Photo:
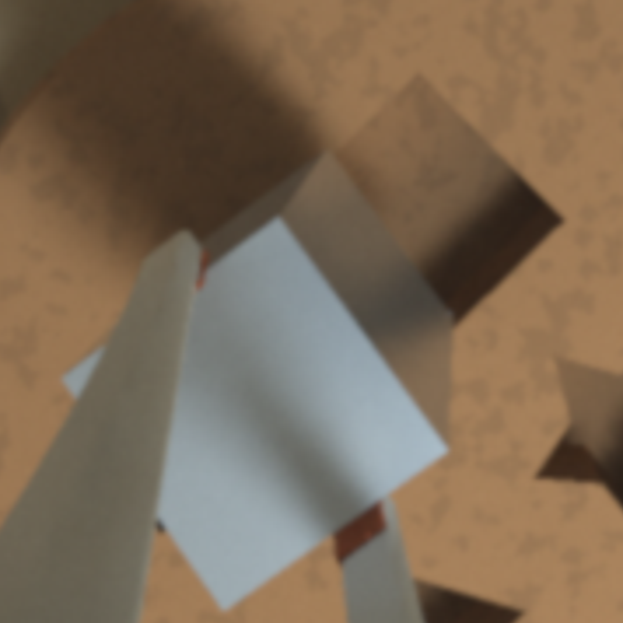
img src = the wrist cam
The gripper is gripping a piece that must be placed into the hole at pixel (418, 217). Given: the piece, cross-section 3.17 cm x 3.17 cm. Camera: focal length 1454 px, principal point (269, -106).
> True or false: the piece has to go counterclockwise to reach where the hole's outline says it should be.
True.
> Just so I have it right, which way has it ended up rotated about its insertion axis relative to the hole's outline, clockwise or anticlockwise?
Clockwise
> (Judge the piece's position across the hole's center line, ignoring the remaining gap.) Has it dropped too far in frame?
Yes
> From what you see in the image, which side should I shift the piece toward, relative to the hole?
The right
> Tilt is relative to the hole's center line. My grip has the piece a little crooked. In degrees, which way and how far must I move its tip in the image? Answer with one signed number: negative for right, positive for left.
4°
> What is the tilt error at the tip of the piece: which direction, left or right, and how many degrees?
Right, 4°
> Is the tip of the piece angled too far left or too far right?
Too far right
